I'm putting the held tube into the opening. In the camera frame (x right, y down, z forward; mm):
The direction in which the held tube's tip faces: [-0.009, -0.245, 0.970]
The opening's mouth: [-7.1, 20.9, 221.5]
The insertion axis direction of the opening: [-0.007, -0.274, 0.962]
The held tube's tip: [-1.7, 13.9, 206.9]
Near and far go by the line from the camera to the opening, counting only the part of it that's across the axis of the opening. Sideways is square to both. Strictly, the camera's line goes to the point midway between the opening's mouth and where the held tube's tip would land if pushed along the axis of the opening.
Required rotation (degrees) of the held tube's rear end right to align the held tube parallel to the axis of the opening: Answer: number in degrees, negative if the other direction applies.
0
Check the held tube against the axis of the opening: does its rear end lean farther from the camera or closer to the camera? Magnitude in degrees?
2° closer
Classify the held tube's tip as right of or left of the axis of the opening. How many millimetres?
5 mm right
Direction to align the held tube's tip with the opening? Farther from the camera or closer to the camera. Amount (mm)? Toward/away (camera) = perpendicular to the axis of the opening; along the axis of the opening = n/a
11 mm farther
